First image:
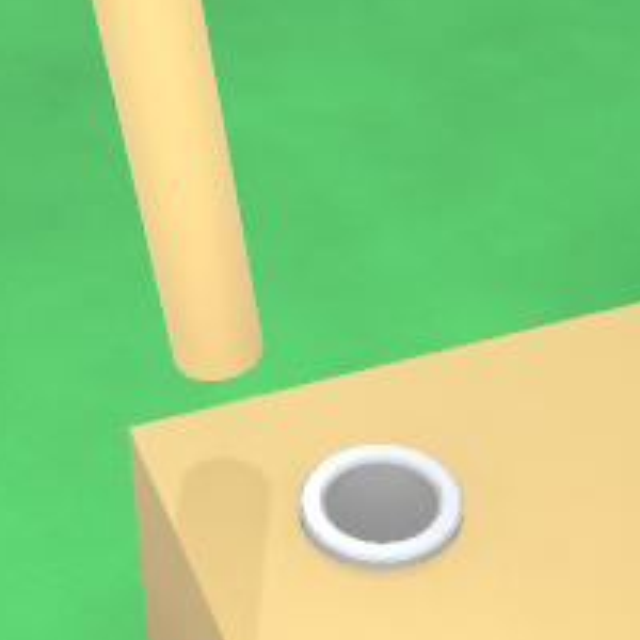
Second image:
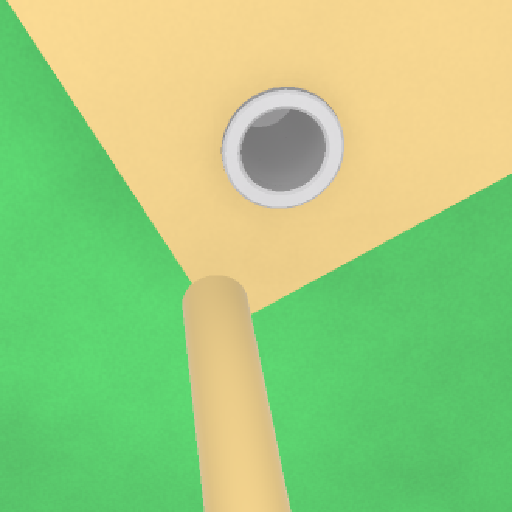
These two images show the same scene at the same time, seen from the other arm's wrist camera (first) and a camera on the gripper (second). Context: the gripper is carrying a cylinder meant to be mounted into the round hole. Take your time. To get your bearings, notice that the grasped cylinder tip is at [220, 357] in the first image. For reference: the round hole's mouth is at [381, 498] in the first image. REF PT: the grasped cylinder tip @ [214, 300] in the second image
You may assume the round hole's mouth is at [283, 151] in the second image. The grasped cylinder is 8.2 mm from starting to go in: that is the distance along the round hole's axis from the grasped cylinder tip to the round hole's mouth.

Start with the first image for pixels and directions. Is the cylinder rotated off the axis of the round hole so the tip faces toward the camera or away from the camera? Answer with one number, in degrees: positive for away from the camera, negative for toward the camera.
0
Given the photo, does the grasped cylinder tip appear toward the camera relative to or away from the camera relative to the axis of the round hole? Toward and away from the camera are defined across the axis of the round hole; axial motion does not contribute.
away
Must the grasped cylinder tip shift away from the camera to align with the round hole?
no
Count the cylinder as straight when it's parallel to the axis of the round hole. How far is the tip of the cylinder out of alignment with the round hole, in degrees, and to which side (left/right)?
7 degrees, right
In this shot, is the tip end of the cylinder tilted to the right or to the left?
It's tilted to the right.
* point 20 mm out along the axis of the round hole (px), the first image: [387, 354]
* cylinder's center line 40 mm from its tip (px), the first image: [152, 27]
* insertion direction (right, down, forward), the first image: [-0.09, 0.75, 0.65]
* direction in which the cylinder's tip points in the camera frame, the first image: [0.03, 0.74, 0.67]
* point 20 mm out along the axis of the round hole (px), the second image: [302, 201]
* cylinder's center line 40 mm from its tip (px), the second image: [243, 488]
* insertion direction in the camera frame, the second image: [0.00, -0.51, 0.86]
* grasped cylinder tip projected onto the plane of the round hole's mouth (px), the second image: [211, 276]
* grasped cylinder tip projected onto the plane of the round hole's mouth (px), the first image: [222, 414]
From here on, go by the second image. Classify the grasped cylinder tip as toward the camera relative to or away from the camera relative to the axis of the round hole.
away
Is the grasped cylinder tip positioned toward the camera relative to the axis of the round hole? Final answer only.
no
